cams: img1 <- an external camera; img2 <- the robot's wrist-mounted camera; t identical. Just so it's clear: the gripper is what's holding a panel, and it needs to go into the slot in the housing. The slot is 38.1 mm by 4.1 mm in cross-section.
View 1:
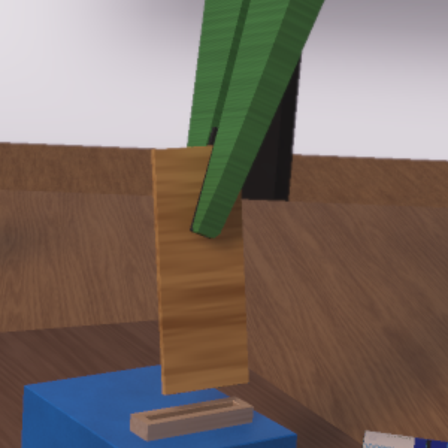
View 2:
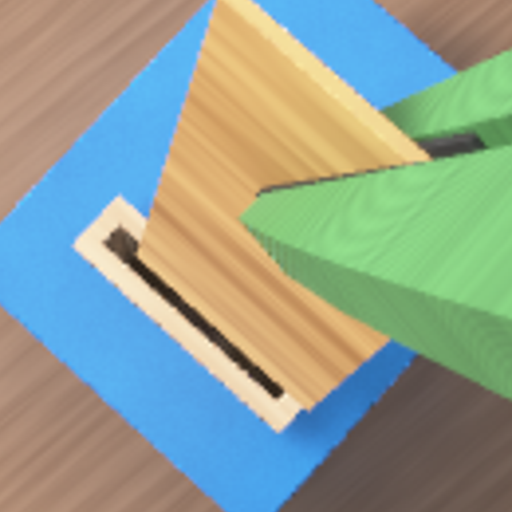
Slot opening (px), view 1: (192, 410)
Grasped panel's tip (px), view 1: (206, 388)
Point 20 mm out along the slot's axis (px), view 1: (196, 356)
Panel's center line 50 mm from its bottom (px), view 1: (200, 248)
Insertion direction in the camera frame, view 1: [-0.04, 0.96, 0.27]
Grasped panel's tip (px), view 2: (225, 328)
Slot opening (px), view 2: (198, 312)
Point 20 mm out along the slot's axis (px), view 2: (196, 297)
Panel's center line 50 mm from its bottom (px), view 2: (289, 227)
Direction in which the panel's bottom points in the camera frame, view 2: [-0.13, 0.27, 0.95]
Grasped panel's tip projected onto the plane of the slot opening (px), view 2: (225, 332)
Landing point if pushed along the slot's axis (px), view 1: (204, 407)

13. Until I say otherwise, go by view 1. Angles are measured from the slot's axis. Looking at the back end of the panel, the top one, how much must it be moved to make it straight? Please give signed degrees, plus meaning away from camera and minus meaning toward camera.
-10°

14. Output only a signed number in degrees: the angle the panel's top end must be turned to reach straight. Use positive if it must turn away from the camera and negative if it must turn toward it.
-10

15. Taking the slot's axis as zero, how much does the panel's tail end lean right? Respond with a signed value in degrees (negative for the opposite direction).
-7

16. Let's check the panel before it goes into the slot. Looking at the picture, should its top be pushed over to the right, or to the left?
Right

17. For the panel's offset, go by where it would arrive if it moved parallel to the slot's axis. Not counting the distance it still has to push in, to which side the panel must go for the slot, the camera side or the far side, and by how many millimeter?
To the camera side, 3.6 mm.
